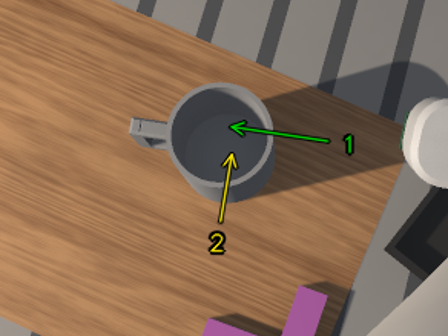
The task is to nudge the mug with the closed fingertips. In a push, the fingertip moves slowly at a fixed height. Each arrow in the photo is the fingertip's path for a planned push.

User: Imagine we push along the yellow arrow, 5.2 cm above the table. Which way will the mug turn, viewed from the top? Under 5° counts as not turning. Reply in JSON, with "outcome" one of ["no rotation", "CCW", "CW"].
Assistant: {"outcome": "CCW"}
